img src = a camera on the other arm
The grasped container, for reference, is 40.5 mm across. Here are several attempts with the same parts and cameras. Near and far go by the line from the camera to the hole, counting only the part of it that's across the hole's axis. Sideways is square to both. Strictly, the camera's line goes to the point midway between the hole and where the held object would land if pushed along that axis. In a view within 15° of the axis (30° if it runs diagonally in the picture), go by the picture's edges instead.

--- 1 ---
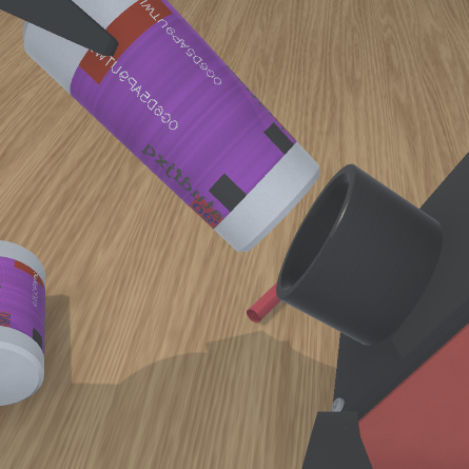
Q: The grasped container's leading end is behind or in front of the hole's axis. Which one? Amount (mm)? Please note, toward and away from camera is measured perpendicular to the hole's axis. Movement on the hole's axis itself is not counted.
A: behind, 0.6 mm

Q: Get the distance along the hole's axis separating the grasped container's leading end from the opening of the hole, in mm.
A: 12.1 mm

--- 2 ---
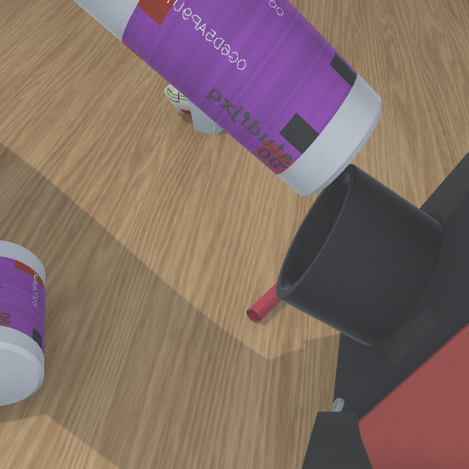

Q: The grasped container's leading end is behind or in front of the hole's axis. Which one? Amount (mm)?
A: in front, 2.9 mm

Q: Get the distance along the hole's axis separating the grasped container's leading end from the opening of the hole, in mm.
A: 5.2 mm

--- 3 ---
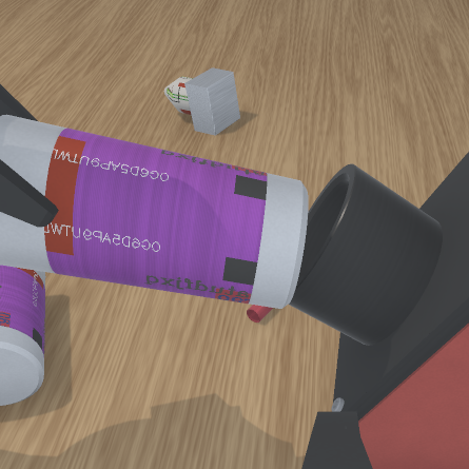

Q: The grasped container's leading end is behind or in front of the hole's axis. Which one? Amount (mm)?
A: in front, 18.3 mm

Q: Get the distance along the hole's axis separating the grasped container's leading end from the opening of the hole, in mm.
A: 6.3 mm

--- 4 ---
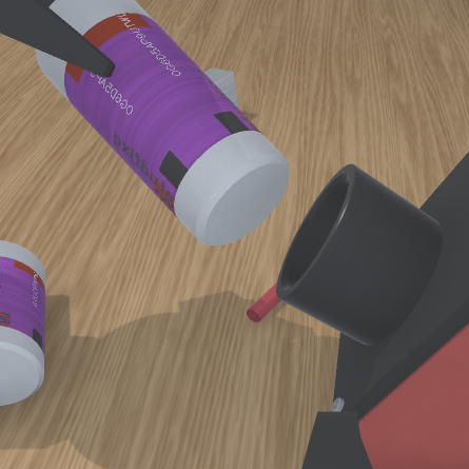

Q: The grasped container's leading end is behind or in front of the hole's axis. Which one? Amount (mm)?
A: behind, 1.8 mm

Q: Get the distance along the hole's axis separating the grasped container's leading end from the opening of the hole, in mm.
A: 23.1 mm

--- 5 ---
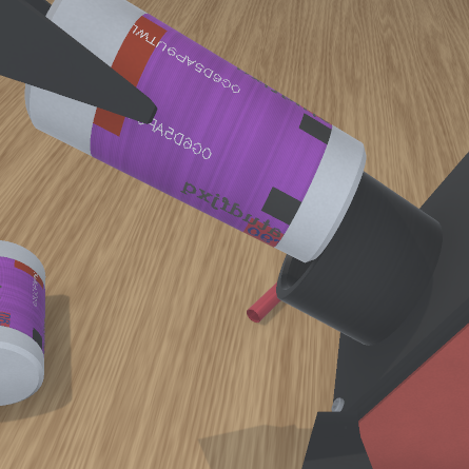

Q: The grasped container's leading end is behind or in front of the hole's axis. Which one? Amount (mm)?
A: in front, 21.0 mm

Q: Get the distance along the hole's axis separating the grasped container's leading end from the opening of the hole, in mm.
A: 1.7 mm
